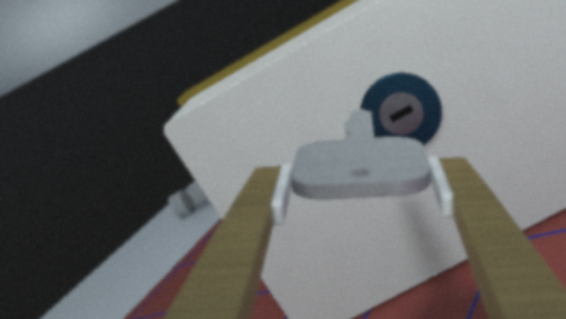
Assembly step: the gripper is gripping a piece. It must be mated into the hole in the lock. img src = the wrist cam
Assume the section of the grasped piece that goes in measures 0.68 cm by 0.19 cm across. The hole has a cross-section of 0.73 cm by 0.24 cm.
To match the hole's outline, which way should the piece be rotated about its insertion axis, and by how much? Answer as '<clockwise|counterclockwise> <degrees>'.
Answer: counterclockwise 27
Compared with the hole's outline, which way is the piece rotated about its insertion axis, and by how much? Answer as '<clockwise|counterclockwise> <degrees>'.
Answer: clockwise 27
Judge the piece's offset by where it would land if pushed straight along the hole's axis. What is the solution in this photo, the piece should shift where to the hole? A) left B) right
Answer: B
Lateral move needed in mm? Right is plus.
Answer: 11.9 mm
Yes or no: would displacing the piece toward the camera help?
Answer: No
